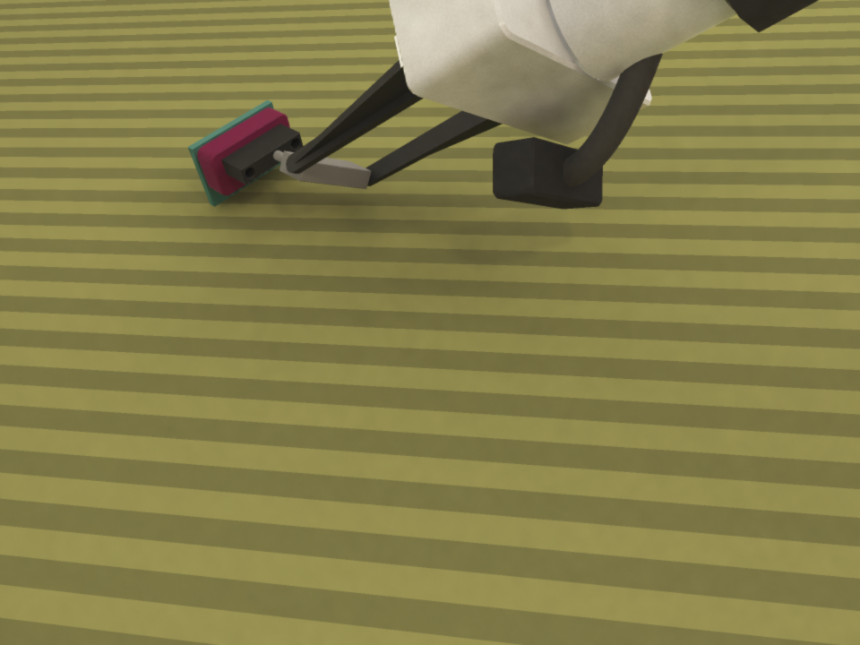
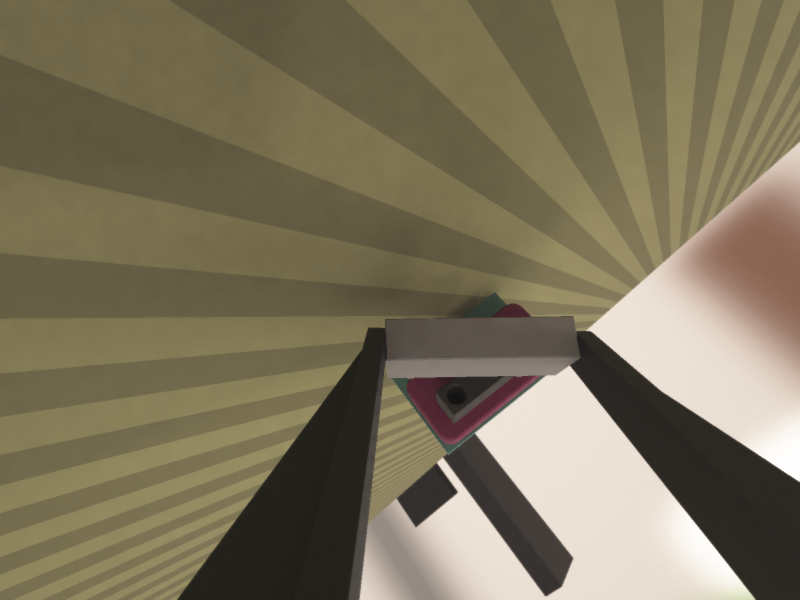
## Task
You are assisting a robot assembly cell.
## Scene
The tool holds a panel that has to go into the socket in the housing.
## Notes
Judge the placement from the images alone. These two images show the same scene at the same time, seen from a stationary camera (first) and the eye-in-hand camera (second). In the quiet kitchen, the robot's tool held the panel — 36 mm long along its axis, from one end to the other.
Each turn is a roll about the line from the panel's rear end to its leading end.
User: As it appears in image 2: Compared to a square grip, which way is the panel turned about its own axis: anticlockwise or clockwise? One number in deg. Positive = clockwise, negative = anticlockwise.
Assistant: -2.0
